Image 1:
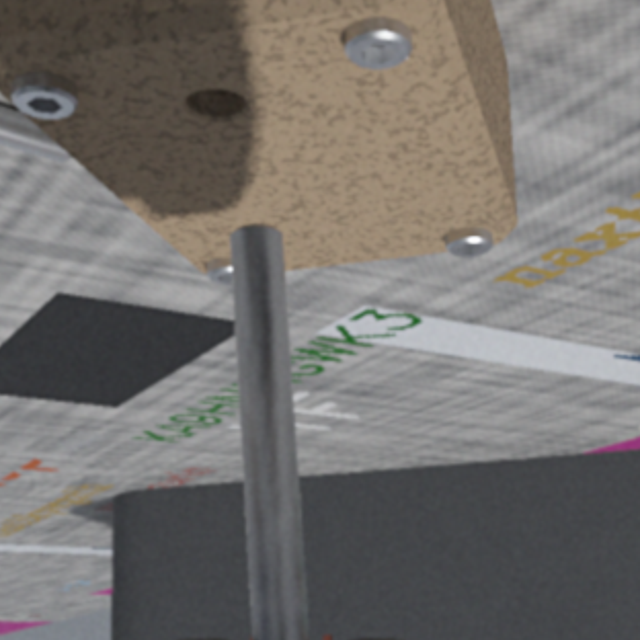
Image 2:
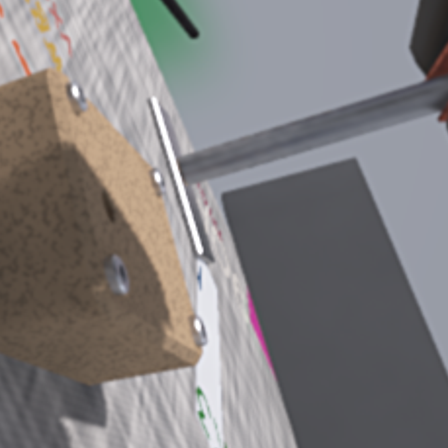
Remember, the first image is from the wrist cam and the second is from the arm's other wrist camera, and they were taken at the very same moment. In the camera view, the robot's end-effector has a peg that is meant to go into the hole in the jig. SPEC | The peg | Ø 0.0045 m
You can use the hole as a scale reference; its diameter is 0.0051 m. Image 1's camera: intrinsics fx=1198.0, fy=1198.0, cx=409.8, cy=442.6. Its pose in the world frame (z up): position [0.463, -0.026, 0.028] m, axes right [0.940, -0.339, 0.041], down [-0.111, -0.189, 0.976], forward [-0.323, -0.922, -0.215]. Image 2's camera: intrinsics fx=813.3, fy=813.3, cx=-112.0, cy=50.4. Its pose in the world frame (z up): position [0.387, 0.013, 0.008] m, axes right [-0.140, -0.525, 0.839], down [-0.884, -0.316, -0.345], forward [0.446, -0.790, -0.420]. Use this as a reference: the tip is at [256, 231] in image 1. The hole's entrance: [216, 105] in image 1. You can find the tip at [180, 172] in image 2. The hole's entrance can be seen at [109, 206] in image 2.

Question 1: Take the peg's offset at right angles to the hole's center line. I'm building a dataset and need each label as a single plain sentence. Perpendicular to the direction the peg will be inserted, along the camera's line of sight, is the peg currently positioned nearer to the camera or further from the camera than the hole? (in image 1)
It is positioned further from the camera.
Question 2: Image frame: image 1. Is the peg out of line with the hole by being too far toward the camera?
No
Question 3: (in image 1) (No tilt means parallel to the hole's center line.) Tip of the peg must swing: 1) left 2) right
2
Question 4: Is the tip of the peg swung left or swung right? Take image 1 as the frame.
It's swung left.
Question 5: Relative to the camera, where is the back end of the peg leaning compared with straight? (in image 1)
Away from the camera
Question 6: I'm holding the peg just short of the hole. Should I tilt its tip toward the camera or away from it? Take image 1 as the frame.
Away from the camera.
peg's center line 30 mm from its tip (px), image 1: [277, 584]
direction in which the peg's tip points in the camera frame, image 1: [-0.08, -0.98, 0.18]
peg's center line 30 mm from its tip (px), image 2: [397, 106]
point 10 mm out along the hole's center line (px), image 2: [173, 188]
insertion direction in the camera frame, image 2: [-0.84, 0.34, 0.42]
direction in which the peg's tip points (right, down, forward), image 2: [-0.86, 0.35, 0.37]
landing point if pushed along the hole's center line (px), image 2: [108, 192]
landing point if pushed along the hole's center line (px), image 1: [254, 110]
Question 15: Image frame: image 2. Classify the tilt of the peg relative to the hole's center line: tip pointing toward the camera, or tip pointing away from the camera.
toward
